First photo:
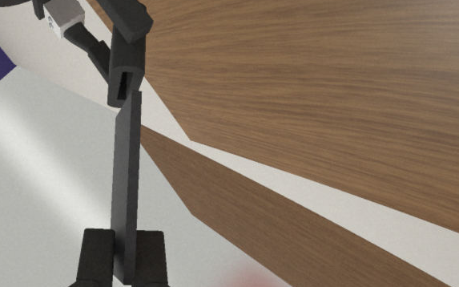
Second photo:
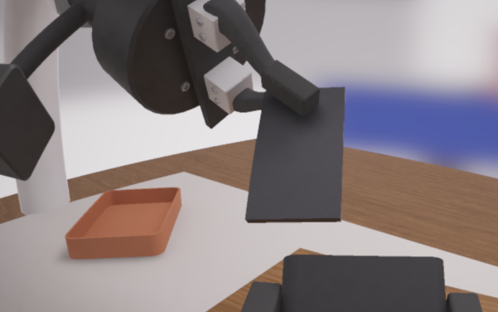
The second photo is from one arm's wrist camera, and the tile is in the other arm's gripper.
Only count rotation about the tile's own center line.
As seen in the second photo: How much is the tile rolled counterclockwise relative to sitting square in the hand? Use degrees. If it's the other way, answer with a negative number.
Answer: +10

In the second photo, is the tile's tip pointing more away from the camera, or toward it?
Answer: toward
